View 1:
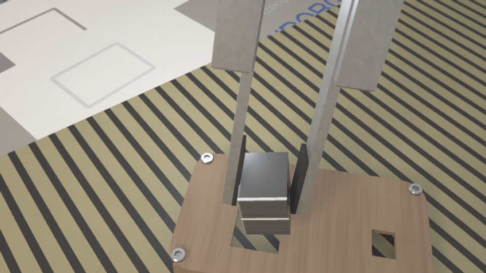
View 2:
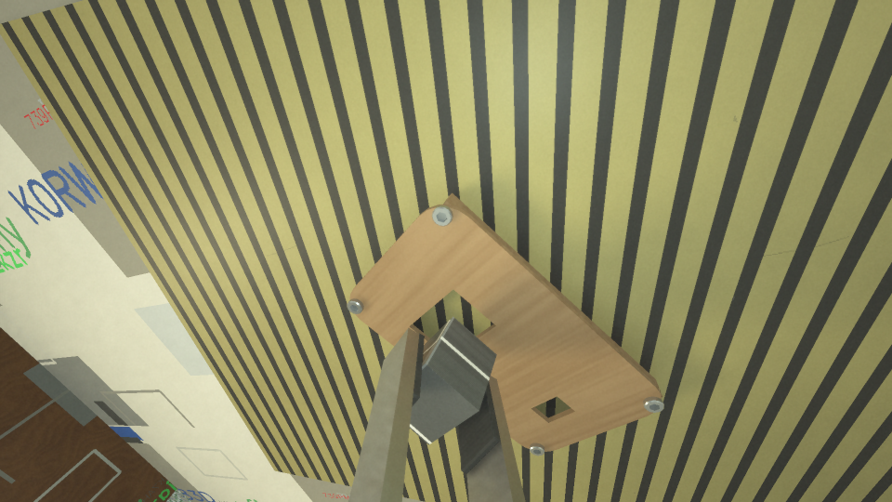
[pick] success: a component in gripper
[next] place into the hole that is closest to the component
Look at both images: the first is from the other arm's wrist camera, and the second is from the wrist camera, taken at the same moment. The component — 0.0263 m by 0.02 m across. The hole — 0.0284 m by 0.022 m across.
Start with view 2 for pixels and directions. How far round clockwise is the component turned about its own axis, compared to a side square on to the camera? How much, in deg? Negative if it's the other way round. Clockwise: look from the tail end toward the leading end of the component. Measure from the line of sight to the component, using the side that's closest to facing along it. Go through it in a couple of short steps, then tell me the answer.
Across its leading end, its midline runs from (432,336) to (473,372)
Square to the camera, that would run from (429,341) to (477,368)
So it's rolled about 17° clockwise
Answer: +17

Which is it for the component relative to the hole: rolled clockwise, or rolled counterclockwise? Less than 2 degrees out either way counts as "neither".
counterclockwise

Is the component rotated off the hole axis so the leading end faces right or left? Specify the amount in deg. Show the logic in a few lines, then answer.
Leading end at (453,354)
20 mm back along its center line: (432,395)
If it were straight, that would be at (440,402)
The difference has a component of 8.9 px left
At about 3.22 px/mm, that's 8.9 / 3.22 = 2.8 mm
Its tail end leans asin(2.8 / 20) = 8° that way, so its leading end points right
Answer: right, 8 degrees

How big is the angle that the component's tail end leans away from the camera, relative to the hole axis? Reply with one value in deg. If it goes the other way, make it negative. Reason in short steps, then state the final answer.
Leading end at (453,354)
20 mm back along its center line: (432,395)
If it were straight, that would be at (440,402)
The difference has a component of 2.9 px closer to the camera
At about 2.01 px/mm, that's 2.9 / 2.01 = 1.4 mm
Its tail end leans asin(1.4 / 20) = 4° that way, so its leading end points farther from the camera
Answer: -4

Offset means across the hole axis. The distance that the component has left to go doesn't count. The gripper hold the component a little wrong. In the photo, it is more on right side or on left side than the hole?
Right side

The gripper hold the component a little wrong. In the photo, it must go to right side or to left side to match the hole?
Left side

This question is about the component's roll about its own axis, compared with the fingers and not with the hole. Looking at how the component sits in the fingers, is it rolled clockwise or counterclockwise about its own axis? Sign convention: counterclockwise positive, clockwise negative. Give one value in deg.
0

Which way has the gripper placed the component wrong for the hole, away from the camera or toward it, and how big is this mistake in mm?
Away from the camera, 1.4 mm.

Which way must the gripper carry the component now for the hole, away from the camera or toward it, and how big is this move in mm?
Toward the camera, 1.4 mm.
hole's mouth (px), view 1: (258,223)
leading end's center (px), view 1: (268,209)
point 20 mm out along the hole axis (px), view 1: (260,199)
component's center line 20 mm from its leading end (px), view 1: (264,182)
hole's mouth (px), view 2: (450,326)
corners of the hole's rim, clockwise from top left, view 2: (409,326), (453,289), (496,325), (448,358)
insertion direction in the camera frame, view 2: [0.22, -0.47, 0.85]
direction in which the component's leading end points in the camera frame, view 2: [0.34, -0.37, 0.87]
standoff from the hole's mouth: 12.2 mm
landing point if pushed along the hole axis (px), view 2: (459,331)
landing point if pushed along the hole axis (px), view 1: (267,224)

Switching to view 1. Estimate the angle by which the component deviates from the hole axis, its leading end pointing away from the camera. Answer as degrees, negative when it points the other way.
0
